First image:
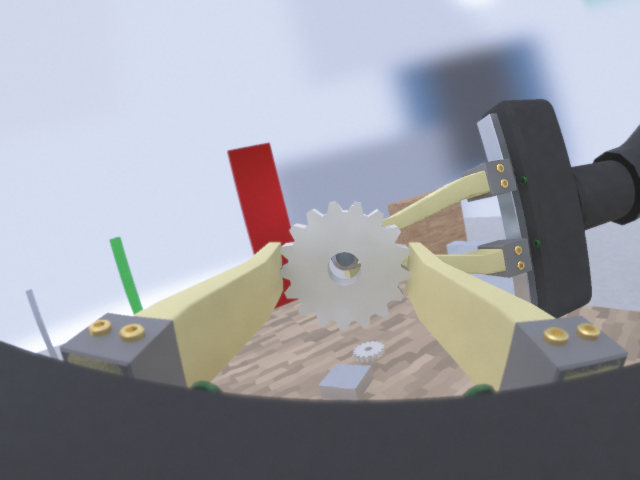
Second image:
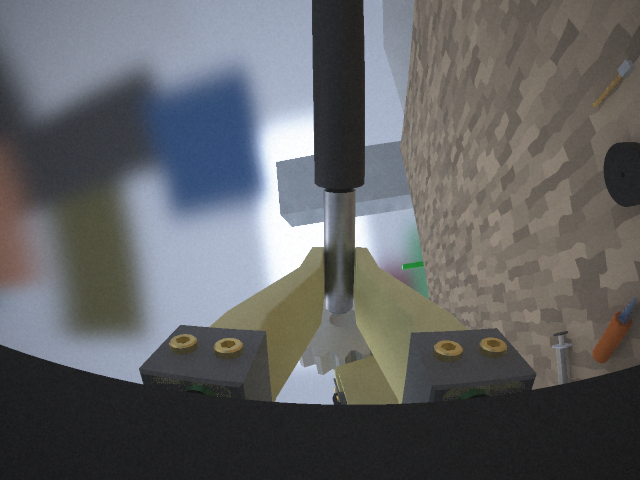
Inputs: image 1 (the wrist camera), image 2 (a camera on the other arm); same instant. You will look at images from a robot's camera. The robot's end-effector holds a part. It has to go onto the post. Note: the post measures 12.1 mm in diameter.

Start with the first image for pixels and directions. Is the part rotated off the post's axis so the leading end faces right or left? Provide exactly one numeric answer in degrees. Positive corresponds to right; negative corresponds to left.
2
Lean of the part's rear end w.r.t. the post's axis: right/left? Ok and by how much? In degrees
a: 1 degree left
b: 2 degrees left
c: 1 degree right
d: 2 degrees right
b
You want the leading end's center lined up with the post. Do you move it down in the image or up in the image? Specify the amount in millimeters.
2.5 mm up
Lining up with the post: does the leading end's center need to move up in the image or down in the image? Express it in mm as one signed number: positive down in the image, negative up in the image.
-2.5
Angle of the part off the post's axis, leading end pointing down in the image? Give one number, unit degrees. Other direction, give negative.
-8
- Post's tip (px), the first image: (345, 257)
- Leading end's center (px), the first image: (345, 263)
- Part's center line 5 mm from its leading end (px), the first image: (344, 266)
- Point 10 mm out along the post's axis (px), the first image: (345, 258)
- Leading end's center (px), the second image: (344, 317)
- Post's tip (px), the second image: (338, 309)
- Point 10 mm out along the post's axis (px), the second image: (338, 328)
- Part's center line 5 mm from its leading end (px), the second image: (345, 326)
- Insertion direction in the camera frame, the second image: [-0.01, -0.94, -0.34]
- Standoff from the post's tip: 4.7 mm
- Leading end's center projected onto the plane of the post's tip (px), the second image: (344, 308)
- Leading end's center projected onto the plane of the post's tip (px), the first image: (345, 262)
